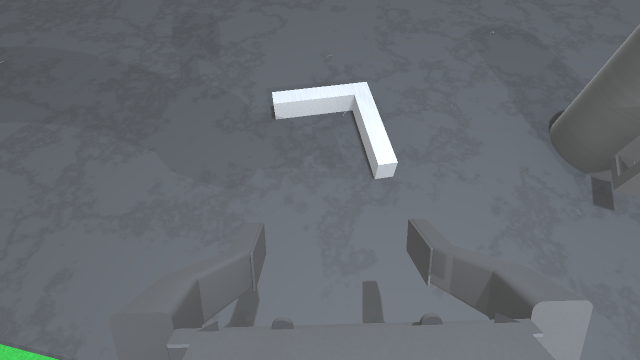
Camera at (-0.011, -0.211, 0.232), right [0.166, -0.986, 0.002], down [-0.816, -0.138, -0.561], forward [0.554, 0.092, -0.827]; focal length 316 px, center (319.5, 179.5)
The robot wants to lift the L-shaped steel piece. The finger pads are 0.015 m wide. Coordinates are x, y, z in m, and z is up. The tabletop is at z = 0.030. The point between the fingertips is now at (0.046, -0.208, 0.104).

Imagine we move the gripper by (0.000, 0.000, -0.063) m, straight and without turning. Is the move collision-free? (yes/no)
yes

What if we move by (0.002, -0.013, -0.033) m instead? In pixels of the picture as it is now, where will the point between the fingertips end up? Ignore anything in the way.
(357, 263)

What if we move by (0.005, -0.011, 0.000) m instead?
(363, 229)

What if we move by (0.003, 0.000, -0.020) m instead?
(335, 247)

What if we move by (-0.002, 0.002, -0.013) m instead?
(331, 252)

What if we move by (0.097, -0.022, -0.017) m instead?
(389, 115)

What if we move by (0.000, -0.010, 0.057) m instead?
(378, 158)

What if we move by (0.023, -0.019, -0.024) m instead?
(374, 220)

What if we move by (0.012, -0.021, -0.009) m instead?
(382, 227)
